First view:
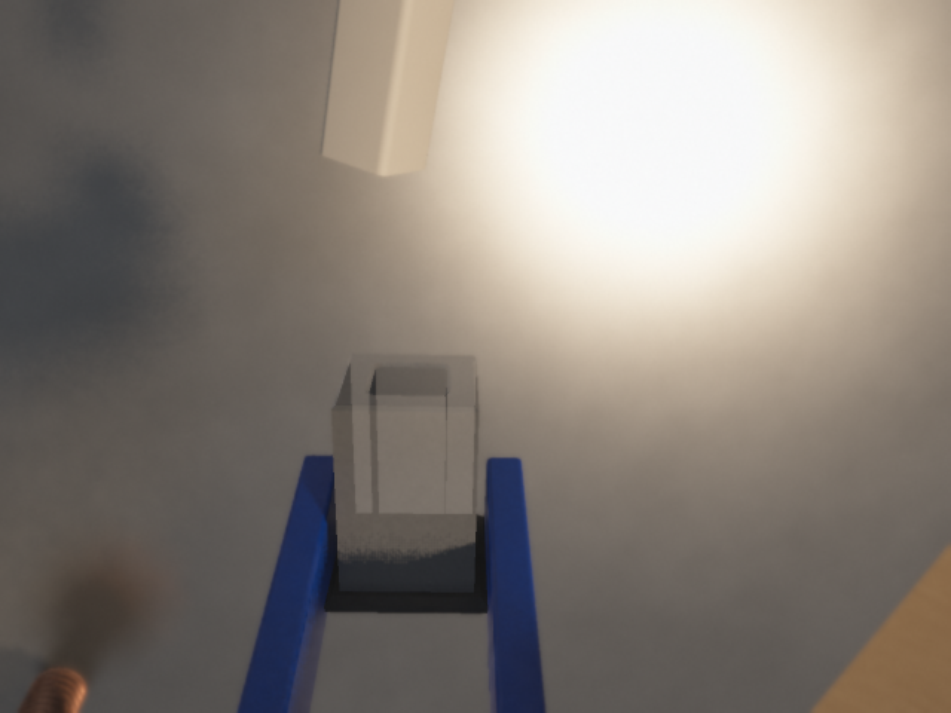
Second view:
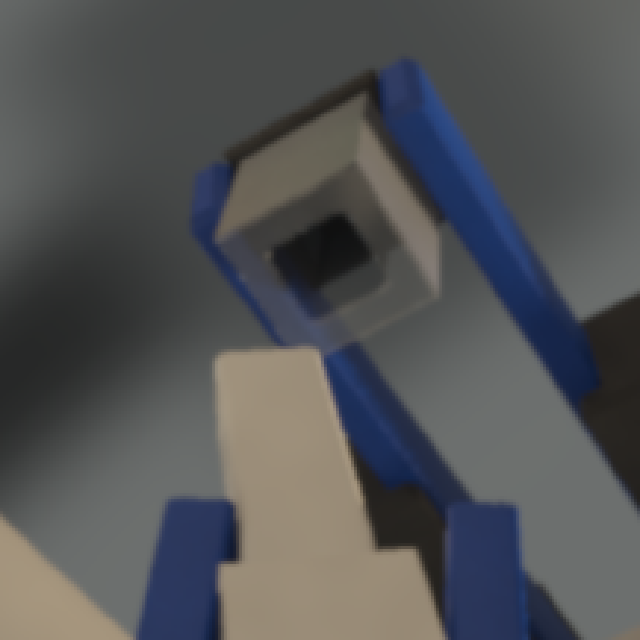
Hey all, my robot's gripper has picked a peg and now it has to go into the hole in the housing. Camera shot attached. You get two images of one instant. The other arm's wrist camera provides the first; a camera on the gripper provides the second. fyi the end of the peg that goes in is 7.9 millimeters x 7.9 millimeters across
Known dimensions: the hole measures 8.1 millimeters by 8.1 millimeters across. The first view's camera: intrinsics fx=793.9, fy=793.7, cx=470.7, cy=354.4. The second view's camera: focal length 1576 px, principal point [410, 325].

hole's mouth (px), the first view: [409, 378]
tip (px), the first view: [373, 161]
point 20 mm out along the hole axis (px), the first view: [408, 192]
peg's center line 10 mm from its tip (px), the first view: [389, 54]
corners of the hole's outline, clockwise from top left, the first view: [375, 363], [447, 364], [446, 394], [367, 393]
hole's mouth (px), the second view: [327, 269]
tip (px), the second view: [268, 397]
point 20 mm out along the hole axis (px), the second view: [312, 365]
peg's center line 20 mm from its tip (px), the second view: [295, 526]
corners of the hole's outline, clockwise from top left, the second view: [265, 253], [343, 211], [389, 284], [312, 325]
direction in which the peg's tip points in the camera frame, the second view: [-0.17, -0.38, 0.91]
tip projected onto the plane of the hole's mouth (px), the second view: [292, 282]
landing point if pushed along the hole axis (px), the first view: [378, 376]

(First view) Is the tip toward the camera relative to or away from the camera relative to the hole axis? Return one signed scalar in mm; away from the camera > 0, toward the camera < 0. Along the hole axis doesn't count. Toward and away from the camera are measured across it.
0.7

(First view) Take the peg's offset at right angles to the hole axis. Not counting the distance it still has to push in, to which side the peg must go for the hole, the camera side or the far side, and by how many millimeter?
To the camera side, 0.7 mm.

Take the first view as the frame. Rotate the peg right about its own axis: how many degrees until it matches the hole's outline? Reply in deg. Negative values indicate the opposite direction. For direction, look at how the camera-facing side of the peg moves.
30

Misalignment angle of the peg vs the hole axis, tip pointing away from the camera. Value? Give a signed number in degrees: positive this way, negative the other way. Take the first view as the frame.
5
